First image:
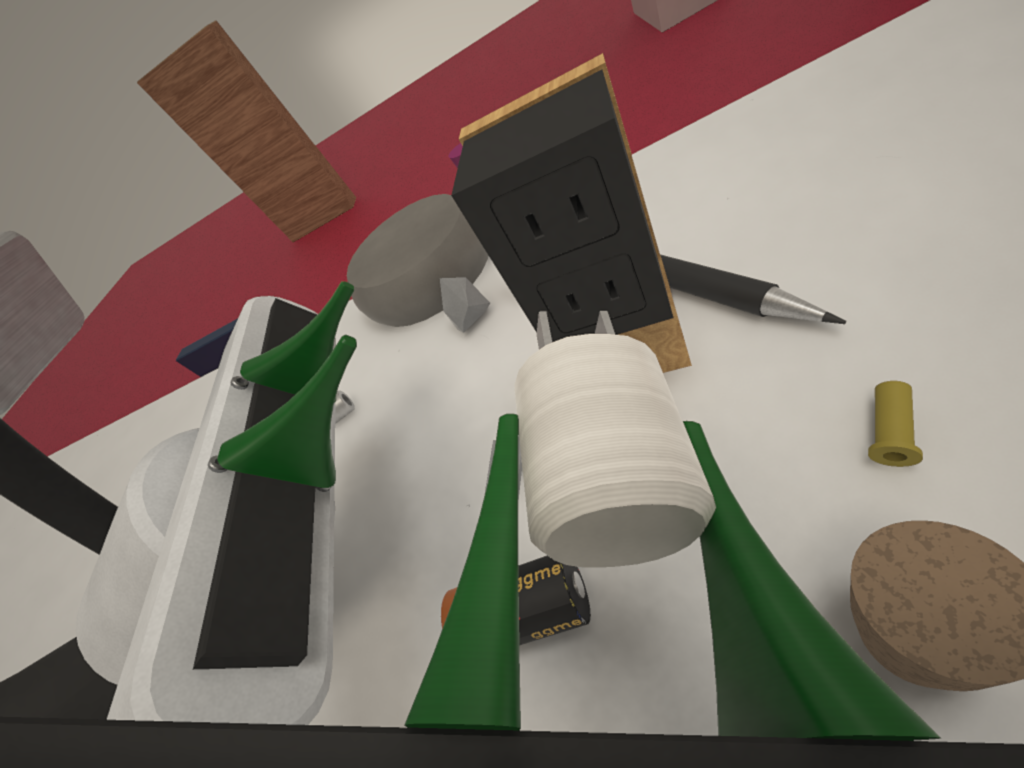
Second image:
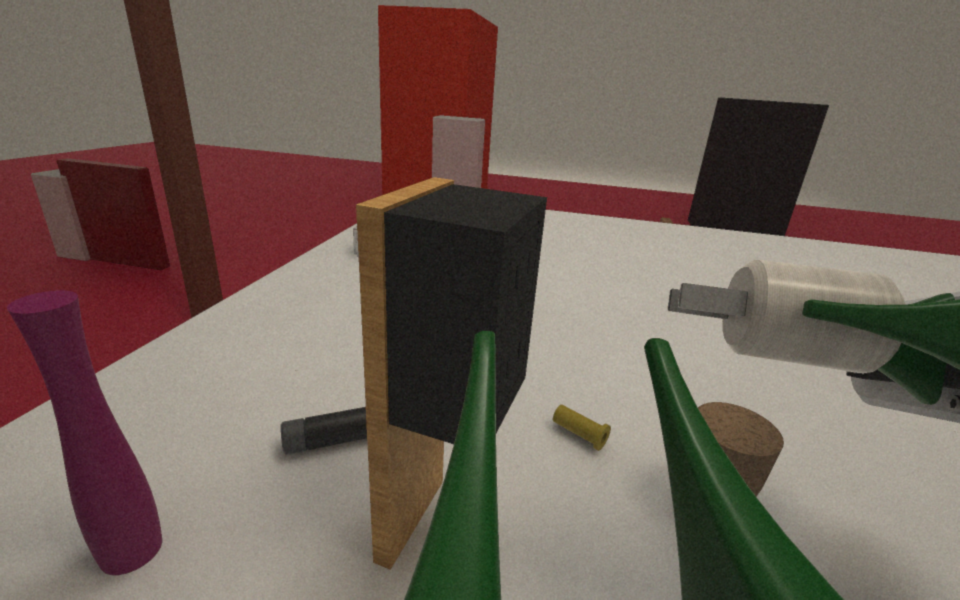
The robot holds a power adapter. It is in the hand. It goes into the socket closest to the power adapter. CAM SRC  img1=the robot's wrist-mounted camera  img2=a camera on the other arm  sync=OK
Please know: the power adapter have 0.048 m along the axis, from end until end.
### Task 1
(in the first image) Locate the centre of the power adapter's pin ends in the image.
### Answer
(570, 322)
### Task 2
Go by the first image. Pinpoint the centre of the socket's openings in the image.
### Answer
(555, 217)
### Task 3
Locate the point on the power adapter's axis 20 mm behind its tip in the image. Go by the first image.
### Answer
(588, 393)
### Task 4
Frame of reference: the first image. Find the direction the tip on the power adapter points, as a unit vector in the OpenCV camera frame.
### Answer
[-0.07, -0.74, 0.67]
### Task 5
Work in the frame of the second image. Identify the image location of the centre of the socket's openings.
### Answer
(523, 271)
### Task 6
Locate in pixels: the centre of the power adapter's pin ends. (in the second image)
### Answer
(673, 297)
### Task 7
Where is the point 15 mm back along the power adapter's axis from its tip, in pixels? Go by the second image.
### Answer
(734, 305)
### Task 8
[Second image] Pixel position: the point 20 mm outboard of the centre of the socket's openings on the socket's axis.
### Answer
(593, 284)
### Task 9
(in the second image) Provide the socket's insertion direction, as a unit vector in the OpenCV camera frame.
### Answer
[-0.93, -0.20, 0.29]
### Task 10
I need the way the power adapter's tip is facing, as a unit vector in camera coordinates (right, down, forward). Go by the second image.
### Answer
[-0.97, -0.14, 0.19]
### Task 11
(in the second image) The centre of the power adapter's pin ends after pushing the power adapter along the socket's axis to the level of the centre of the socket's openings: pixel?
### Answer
(525, 269)
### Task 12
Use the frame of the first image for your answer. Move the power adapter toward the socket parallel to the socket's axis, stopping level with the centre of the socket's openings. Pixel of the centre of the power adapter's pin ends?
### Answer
(564, 215)
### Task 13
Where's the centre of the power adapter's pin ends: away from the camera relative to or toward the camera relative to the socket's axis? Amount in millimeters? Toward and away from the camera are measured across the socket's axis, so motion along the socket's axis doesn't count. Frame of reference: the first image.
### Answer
0.4 mm toward
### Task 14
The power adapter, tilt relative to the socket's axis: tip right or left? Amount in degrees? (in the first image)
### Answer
7° left
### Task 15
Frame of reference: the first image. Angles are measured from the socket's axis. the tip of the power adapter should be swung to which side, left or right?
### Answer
right
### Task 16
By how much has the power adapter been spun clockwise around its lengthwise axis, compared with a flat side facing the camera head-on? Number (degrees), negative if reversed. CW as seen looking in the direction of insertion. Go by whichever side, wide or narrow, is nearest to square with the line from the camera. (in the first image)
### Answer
18
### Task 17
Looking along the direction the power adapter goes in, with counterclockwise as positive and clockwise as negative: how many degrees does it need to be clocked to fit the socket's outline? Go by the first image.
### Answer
29°
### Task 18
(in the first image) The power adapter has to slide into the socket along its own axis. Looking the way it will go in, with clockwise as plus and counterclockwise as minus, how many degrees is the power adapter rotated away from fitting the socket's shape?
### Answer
+29°
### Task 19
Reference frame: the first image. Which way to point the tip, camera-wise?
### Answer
Toward the camera.
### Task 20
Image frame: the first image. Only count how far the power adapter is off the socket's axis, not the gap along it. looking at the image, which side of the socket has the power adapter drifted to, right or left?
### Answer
right
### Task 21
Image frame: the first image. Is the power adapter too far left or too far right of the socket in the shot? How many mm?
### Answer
Right, 2.3 mm
